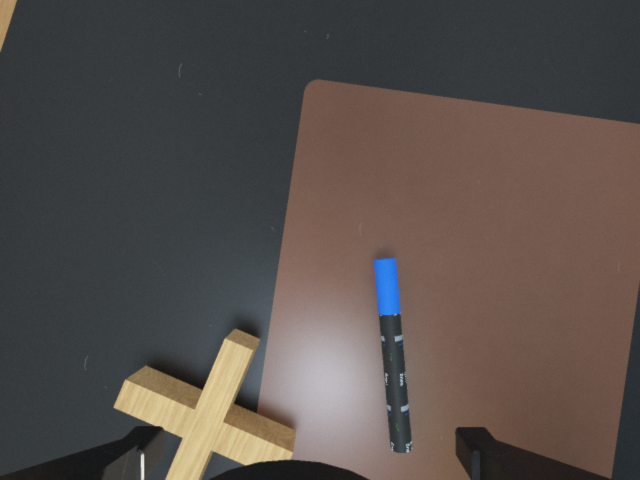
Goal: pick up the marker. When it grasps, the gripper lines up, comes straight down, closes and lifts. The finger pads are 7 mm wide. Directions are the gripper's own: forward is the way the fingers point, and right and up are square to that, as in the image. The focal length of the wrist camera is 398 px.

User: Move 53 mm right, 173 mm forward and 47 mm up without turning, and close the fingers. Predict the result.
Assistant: It's held firmly, and lifts cleanly.

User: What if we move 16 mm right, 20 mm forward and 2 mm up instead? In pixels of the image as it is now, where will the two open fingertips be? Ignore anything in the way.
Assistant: [230, 410] and [482, 410]

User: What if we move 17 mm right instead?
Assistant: [217, 440] and [508, 441]
